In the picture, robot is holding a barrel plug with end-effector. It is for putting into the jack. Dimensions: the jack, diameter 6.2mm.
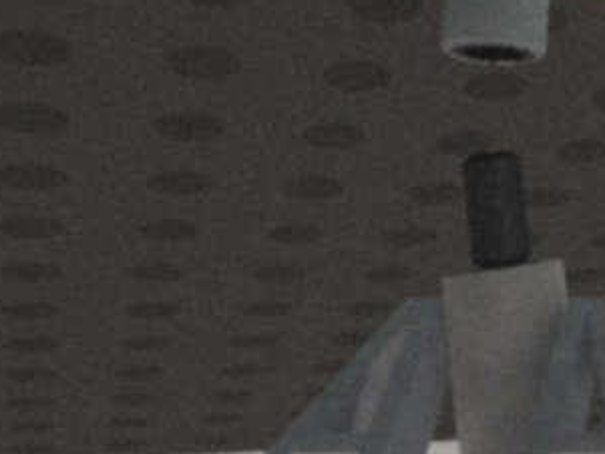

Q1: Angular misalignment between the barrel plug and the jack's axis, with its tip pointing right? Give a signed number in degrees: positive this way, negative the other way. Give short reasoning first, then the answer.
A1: Tip at [491, 153]
20 mm back along its center line: [513, 363]
If it were straight, that would be at [474, 367]
The difference has a component of 38.8 px right
At about 11.12 px/mm, that's 38.8 / 11.12 = 3.5 mm
Its rear end leans asin(3.5 / 20) = 10° that way, so its tip points left
Final answer: -10
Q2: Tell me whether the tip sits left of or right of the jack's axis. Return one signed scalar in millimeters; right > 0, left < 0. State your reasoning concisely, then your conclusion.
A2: Tip at [491, 153], jack at [493, 53]
Gap along the axis ≈ 9.8 mm
Pushed straight in, it lands at [499, 54]
Its miss has a component of 5.7 px right
Scale that way ≈ 10.6 px/mm
Offset = 5.7 / 10.6 = 0.5 mm
Final answer: 0.5
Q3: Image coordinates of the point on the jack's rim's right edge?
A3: [525, 55]
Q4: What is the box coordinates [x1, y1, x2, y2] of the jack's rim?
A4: [460, 45, 526, 60]
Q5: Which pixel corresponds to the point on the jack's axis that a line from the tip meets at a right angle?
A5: [485, 151]
